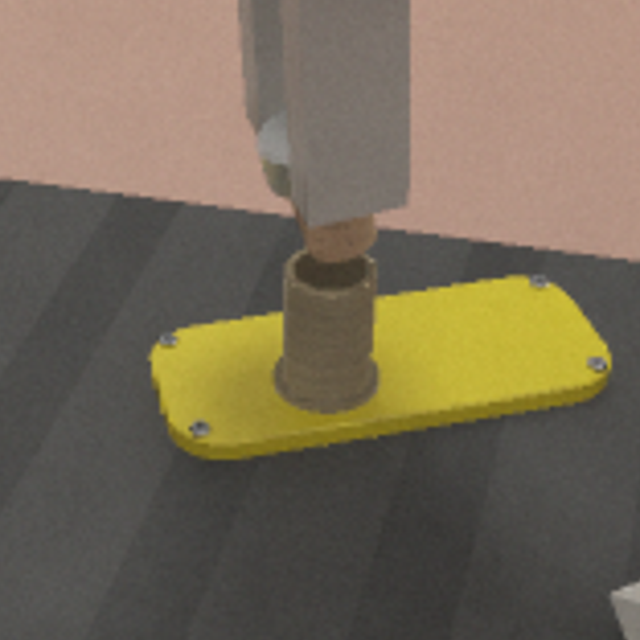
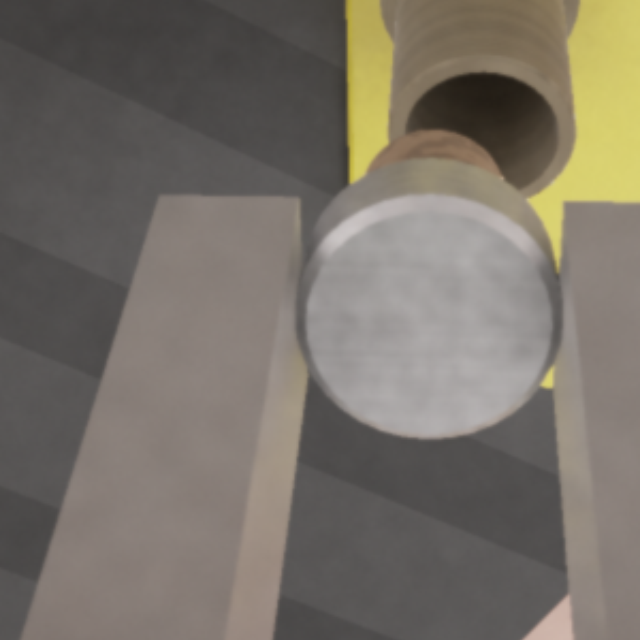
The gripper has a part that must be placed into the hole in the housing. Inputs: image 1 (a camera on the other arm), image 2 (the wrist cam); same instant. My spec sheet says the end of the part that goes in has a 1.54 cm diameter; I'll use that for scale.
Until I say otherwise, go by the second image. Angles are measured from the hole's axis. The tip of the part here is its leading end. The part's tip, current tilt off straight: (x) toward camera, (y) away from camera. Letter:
y
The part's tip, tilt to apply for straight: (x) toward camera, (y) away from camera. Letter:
x
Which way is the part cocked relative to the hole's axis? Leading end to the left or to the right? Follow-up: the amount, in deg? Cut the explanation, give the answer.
0 degrees
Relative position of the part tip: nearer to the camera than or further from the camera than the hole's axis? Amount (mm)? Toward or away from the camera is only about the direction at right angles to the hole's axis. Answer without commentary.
0 mm
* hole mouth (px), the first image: (330, 268)
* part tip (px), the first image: (342, 239)
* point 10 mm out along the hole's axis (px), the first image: (332, 226)
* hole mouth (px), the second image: (481, 137)
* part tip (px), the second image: (432, 198)
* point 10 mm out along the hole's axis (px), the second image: (482, 197)
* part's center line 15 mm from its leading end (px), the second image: (430, 262)
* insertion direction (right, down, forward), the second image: [0.02, -0.56, 0.83]
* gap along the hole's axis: 10 mm
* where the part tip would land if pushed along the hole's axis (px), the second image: (434, 140)
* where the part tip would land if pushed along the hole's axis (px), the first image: (340, 280)
